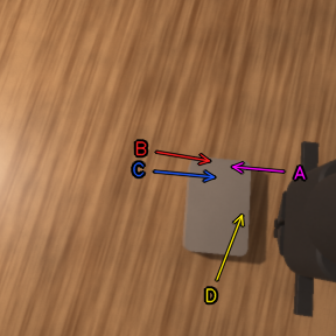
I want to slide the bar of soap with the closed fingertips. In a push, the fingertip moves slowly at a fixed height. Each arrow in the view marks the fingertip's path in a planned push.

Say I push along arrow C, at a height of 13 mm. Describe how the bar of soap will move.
It slides, and turns clockwise by about 25° (seen from above).
